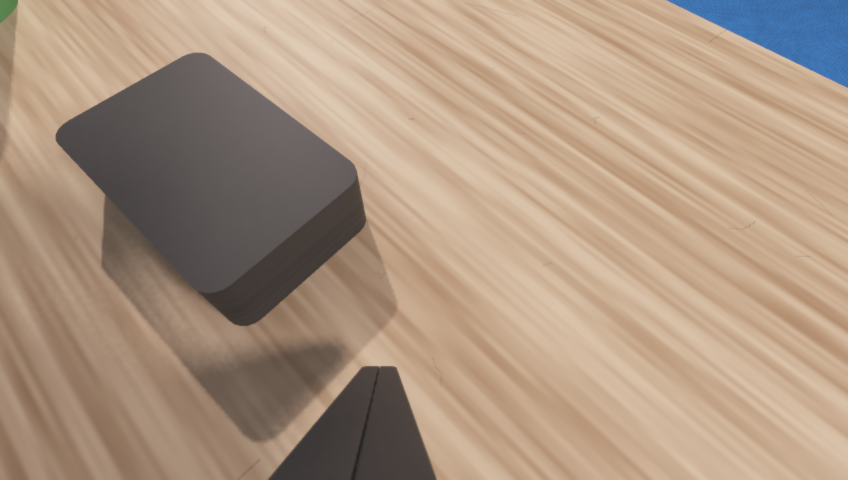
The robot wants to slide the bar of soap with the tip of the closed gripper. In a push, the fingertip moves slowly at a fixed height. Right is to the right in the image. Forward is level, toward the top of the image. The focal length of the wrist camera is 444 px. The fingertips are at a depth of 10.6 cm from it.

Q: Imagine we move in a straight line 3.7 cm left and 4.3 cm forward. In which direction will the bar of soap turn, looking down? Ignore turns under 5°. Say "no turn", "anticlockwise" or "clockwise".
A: no turn

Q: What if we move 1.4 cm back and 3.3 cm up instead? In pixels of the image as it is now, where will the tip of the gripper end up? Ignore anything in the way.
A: (358, 412)
